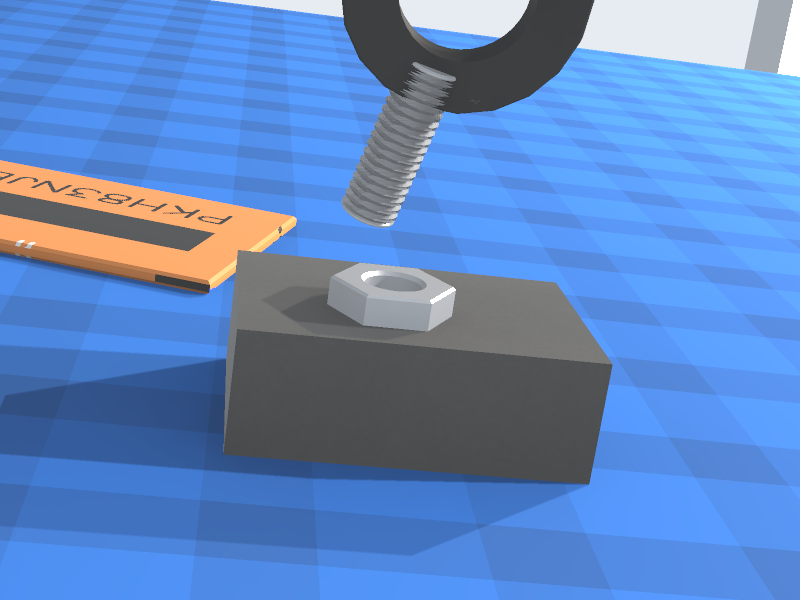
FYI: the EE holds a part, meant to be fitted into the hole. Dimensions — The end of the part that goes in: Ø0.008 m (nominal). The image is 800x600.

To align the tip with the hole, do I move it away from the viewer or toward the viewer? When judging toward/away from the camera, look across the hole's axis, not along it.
Away
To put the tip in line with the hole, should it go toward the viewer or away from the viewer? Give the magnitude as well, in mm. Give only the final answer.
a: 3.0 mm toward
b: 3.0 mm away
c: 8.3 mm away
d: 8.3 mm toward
c
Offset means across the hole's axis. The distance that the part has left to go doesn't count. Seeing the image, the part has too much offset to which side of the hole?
The left
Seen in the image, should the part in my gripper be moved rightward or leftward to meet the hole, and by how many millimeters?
Rightward, 5.0 mm
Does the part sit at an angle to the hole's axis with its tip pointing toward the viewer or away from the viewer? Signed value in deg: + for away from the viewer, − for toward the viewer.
+9
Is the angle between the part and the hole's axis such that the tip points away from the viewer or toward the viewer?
Away
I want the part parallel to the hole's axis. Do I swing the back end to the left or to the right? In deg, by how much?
15° left
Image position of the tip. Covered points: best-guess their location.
(367, 213)
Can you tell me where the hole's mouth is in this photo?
(394, 280)
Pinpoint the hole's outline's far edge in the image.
(394, 272)
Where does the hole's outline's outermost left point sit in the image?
(365, 276)
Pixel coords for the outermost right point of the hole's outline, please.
(422, 284)
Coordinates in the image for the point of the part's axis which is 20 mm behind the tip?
(425, 82)
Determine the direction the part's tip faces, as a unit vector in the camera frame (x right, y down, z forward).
[-0.38, 0.82, 0.43]
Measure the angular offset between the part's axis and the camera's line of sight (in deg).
67
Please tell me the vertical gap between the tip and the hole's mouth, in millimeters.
11.5
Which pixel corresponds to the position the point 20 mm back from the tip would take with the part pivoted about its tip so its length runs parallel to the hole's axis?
(386, 66)
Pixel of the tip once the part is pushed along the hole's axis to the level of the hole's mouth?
(356, 293)
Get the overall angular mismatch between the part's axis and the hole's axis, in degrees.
18
